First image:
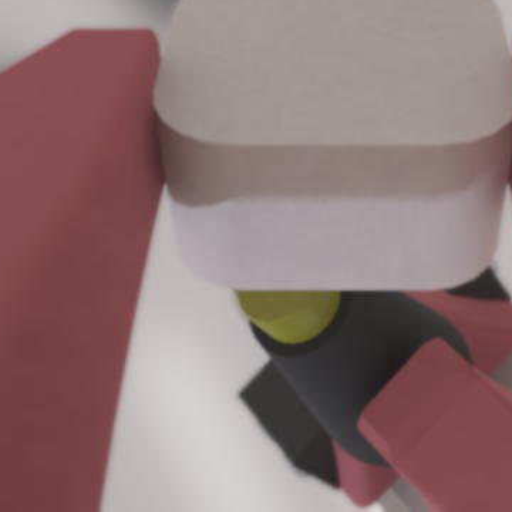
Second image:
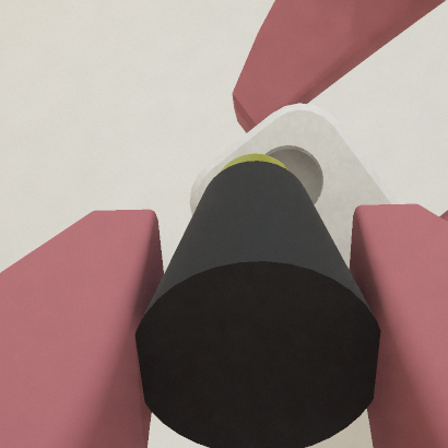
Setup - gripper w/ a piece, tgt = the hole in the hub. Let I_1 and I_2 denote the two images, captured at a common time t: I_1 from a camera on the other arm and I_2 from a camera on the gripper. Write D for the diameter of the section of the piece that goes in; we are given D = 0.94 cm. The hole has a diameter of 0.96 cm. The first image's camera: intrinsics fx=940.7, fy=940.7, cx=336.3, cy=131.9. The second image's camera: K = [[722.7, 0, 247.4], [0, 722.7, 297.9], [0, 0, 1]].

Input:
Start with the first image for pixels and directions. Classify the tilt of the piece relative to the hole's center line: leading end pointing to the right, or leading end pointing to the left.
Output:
Left

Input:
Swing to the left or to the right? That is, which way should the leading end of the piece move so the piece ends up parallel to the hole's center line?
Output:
Right

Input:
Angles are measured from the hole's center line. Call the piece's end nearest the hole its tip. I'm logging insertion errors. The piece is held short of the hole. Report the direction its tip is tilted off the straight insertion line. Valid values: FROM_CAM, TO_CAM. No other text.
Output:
TO_CAM

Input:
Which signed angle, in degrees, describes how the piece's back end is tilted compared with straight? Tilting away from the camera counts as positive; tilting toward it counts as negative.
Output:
+14°

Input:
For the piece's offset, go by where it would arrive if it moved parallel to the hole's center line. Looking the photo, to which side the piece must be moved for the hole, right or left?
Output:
Right

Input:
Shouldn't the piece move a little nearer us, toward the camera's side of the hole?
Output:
Yes

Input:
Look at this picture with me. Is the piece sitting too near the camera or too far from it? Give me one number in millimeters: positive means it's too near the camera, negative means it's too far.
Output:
-4.0 mm

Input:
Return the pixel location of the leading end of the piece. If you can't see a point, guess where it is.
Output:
(275, 279)

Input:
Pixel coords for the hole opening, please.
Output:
(280, 210)

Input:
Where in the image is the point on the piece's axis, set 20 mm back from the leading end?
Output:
(355, 348)

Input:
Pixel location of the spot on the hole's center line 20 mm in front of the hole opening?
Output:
(287, 352)

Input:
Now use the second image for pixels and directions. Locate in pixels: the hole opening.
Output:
(287, 181)

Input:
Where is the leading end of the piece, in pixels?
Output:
(254, 188)

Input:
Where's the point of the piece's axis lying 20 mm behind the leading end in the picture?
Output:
(256, 285)

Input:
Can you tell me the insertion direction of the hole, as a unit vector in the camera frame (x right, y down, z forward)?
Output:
[0.06, -0.12, 0.99]

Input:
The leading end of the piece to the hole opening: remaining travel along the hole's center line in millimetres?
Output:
13.3 mm

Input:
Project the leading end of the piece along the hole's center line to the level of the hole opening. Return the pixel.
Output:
(260, 192)

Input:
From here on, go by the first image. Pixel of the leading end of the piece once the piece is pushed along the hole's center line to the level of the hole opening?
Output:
(269, 180)

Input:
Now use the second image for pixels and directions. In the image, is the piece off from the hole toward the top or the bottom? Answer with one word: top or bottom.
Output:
bottom

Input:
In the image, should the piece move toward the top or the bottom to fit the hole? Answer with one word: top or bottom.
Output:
top
